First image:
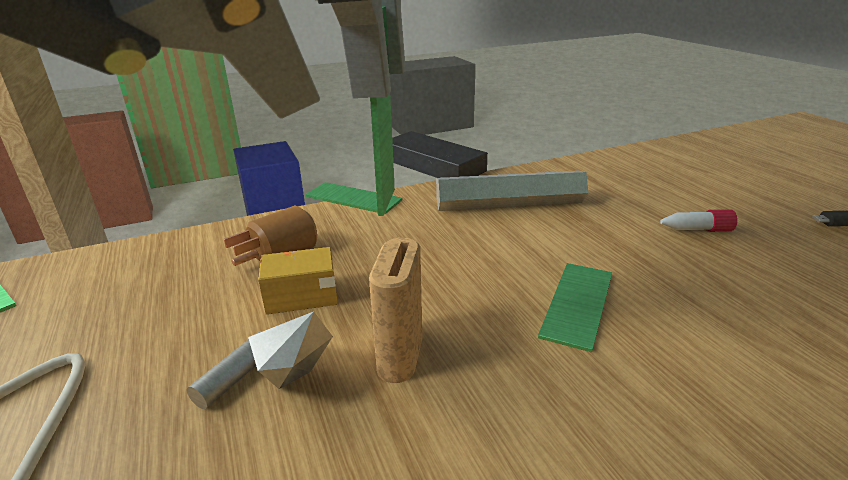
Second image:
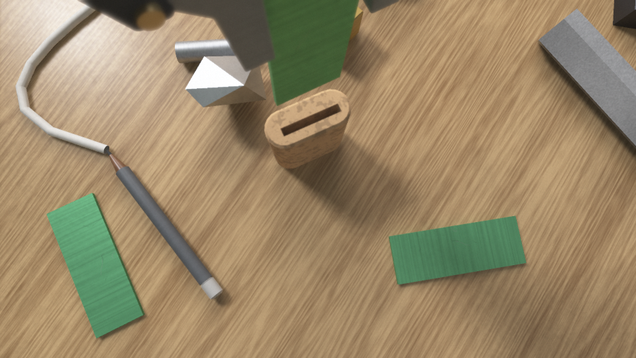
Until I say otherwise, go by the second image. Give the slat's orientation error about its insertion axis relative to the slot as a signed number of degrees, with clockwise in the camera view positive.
-2°
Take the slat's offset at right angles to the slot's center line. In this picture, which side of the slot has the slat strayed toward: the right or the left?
It has strayed toward the left.
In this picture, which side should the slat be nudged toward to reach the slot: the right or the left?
It should be nudged toward the right.
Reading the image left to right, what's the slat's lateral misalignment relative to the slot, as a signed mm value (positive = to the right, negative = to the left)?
-1.7 mm
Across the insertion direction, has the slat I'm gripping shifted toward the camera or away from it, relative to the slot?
It has shifted away from the camera.
